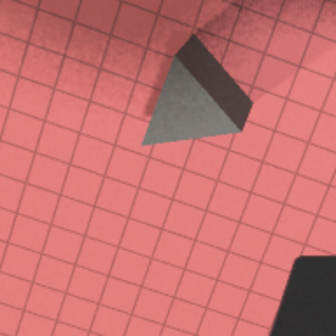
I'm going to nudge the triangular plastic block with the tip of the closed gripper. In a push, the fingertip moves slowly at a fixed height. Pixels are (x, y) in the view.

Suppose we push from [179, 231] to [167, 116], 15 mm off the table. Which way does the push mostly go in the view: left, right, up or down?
up

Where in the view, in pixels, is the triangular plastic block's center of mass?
[195, 97]

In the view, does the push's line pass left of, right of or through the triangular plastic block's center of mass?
Left of it

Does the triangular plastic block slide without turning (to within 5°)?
No
